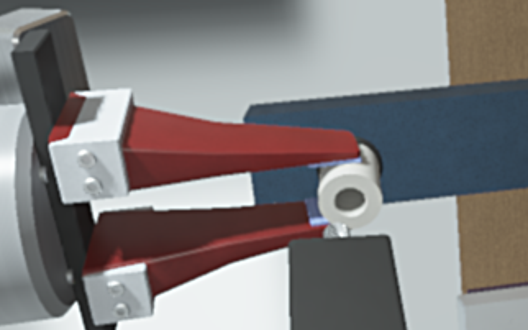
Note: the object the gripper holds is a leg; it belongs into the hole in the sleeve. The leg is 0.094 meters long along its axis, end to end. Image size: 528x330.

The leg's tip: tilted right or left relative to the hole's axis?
Left
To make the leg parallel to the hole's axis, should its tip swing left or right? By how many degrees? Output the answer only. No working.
3° right
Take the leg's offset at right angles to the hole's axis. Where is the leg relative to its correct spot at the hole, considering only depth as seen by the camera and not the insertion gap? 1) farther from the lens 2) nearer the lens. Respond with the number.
1
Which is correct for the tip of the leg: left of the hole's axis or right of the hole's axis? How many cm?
0.4 cm left
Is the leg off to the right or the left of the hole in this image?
The left
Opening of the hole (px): [350, 201]
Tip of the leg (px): [337, 233]
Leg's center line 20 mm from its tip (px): [340, 274]
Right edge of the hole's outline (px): [365, 201]
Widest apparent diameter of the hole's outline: 31 px
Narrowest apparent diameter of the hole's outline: 27 px
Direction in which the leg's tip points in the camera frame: [-0.12, -0.50, 0.86]
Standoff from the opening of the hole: 1.1 cm
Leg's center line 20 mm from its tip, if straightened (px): [336, 272]
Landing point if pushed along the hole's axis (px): [337, 213]
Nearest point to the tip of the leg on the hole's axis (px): [350, 221]
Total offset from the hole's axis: 0.6 cm
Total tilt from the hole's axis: 4°
